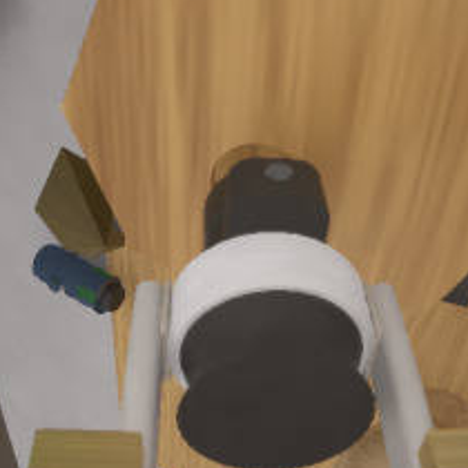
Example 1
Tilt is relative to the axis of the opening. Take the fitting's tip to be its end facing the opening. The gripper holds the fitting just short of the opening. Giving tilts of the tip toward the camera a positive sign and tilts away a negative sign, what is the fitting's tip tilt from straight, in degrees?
-4°
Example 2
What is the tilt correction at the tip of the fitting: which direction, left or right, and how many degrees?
Right, 15°
